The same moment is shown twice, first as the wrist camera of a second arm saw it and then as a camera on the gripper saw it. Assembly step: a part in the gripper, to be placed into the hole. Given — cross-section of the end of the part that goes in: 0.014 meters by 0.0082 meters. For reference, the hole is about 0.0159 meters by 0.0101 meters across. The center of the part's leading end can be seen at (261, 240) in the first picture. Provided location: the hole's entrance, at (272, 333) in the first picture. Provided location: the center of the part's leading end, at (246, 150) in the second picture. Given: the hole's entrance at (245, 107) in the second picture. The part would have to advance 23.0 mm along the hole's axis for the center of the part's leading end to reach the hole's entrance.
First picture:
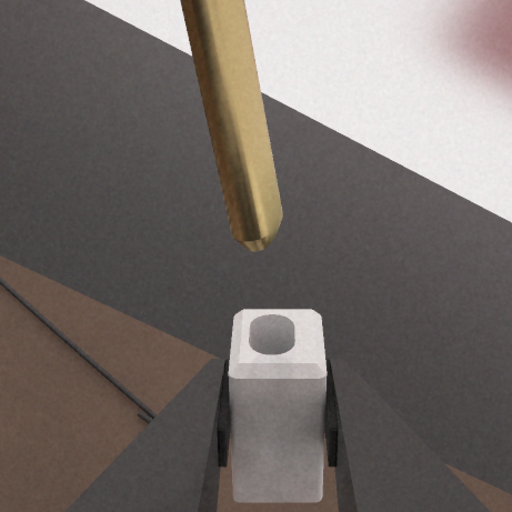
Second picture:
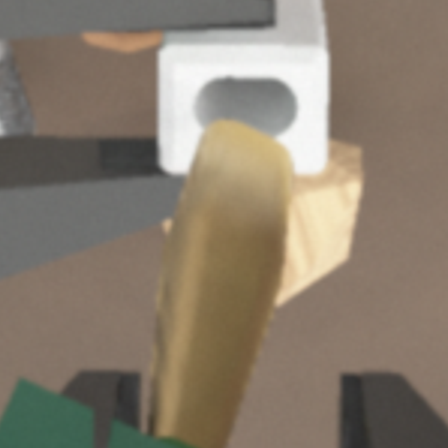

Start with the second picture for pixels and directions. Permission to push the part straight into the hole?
No. Swing the part's back end 3 degrees to the right and 9 degrees away from the viewer, pivoting on its leading end. Twist it 24 degrees anticlockwise, as seen from its back end. Move the part 2.2 mm away from the viewer. Then guide it straight in.
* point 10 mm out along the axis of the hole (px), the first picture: (271, 294)
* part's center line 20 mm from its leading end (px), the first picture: (243, 152)
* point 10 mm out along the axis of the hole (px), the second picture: (245, 131)
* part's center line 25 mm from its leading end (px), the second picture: (237, 193)
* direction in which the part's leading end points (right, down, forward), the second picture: [0.07, -0.18, 0.98]
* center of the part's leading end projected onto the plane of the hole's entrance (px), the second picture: (246, 93)
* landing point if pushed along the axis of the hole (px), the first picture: (262, 333)
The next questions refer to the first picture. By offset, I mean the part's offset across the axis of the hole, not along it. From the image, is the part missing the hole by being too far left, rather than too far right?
Yes
